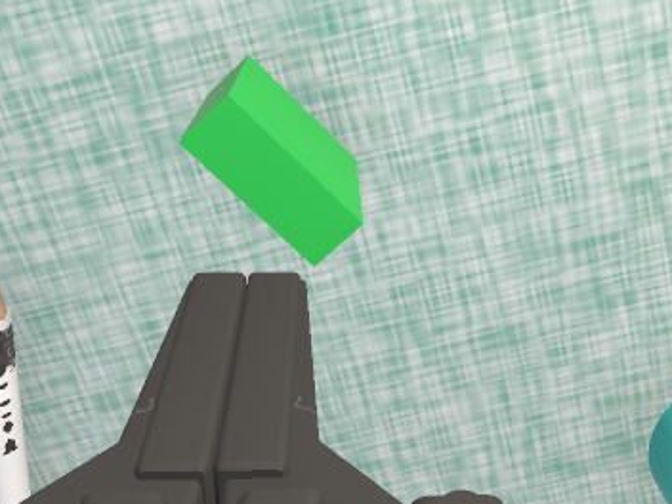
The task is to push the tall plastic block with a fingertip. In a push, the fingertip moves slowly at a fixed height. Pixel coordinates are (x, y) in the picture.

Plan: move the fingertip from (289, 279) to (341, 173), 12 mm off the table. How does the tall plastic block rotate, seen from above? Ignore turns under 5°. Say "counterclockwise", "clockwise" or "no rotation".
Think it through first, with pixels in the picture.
In the picture, it goes mostly up.
The center of mass is at (279, 152). Projected to the push's height, it's at (282, 136).
The push's line passes right of the center of mass.
Pushing up, right of the center of mass, turns it counterclockwise.
Answer: counterclockwise
